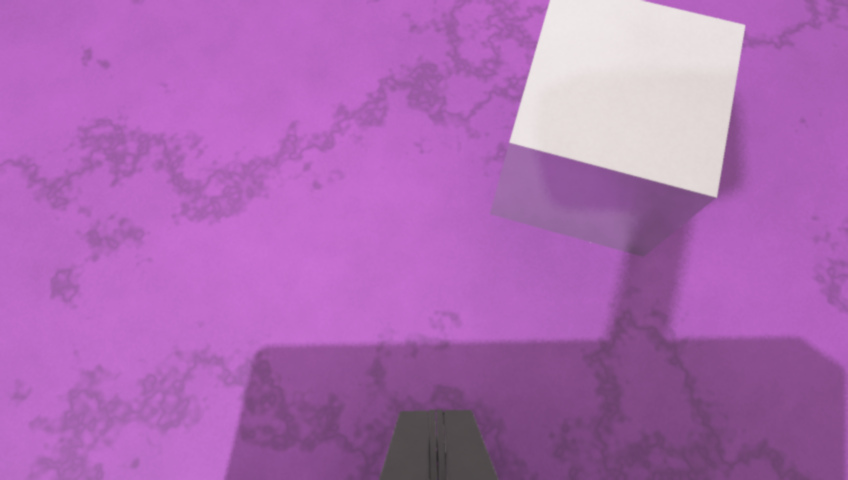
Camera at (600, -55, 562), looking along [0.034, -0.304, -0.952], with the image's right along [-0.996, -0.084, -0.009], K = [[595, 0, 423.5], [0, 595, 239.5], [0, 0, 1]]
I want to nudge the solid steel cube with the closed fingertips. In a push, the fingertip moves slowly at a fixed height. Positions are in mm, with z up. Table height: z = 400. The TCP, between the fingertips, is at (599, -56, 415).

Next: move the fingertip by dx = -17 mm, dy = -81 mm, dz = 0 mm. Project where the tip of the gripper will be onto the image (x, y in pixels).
(518, 126)

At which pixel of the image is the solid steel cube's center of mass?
(603, 129)

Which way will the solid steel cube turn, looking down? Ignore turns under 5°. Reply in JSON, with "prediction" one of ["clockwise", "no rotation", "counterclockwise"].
{"prediction": "clockwise"}
